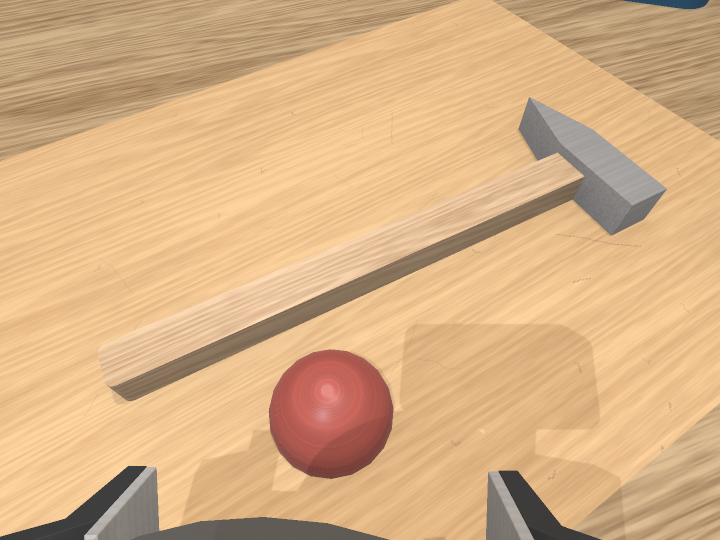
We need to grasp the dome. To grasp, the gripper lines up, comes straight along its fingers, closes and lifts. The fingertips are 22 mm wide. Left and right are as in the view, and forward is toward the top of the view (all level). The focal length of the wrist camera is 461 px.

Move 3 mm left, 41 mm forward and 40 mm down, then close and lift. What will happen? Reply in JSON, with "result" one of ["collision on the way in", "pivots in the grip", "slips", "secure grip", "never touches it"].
{"result": "slips"}

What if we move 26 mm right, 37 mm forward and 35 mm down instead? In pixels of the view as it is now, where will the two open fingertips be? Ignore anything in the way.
(305, 399) and (525, 401)

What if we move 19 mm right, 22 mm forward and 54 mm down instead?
(289, 460) and (498, 462)

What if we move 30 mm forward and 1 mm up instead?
(186, 378) and (468, 381)

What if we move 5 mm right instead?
(183, 512) and (510, 517)
